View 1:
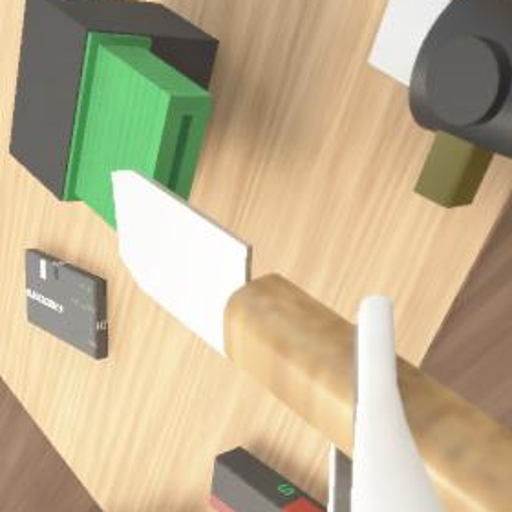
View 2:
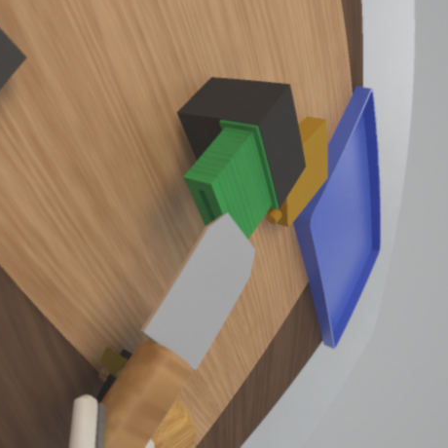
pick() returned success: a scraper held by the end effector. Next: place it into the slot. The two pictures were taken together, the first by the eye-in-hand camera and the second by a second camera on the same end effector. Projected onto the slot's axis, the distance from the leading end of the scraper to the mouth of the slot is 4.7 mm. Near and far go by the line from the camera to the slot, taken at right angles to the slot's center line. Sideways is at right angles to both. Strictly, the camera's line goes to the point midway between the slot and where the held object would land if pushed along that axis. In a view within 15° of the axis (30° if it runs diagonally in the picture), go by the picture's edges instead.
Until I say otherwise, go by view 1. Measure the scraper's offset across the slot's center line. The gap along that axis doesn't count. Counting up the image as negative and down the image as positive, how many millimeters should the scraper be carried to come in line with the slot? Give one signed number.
-13.8 mm
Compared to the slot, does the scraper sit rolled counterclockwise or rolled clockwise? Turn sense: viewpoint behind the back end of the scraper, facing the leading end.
Counterclockwise
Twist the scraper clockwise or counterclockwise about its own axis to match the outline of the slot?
Clockwise
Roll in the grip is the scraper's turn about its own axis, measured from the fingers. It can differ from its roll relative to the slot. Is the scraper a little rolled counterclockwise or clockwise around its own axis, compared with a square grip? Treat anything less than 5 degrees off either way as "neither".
neither
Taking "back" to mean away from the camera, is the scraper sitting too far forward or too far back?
too far forward
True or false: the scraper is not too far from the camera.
True
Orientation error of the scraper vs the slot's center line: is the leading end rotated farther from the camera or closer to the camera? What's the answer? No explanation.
Farther
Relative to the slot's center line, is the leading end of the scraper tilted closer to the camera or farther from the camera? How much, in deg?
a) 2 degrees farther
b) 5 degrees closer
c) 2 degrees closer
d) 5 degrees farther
d
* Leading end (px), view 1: (117, 215)
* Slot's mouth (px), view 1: (174, 175)
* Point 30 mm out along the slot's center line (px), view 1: (263, 247)
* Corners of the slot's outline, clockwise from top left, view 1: (183, 115), (192, 115), (166, 230), (157, 231)
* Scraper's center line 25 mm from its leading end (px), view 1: (191, 269)
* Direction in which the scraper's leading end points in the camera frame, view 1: [-0.70, -0.47, 0.54]
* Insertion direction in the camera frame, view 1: [-0.69, -0.55, 0.46]
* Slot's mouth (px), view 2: (212, 218)
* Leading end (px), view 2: (241, 231)
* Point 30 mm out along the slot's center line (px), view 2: (160, 287)
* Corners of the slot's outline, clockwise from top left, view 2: (197, 189), (204, 191), (225, 244), (219, 242)
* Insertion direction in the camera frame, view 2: [0.60, -0.71, 0.38]
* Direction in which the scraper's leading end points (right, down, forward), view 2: [0.53, -0.78, 0.33]
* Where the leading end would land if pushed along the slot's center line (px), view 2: (249, 220)
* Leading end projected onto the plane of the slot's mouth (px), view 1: (104, 203)
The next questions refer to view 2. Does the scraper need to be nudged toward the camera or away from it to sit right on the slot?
Away from it
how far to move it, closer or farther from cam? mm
farther, 13.4 mm
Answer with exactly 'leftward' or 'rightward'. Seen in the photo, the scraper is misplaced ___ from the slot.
rightward
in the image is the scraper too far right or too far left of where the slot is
too far right
